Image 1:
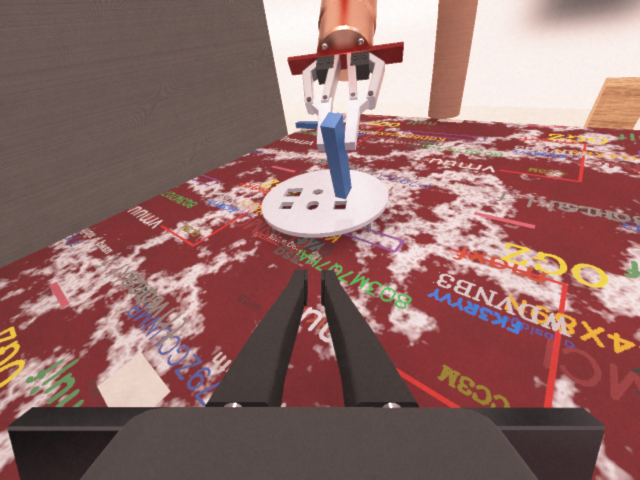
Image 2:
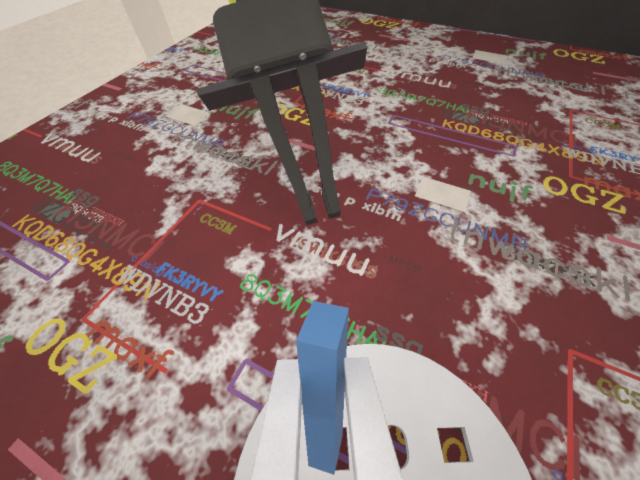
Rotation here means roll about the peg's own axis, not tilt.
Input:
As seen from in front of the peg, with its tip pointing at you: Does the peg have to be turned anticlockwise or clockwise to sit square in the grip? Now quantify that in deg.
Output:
Clockwise, 17°

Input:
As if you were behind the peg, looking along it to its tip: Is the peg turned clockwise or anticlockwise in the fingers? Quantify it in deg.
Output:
Clockwise, 17°

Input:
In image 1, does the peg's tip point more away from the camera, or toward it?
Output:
Away
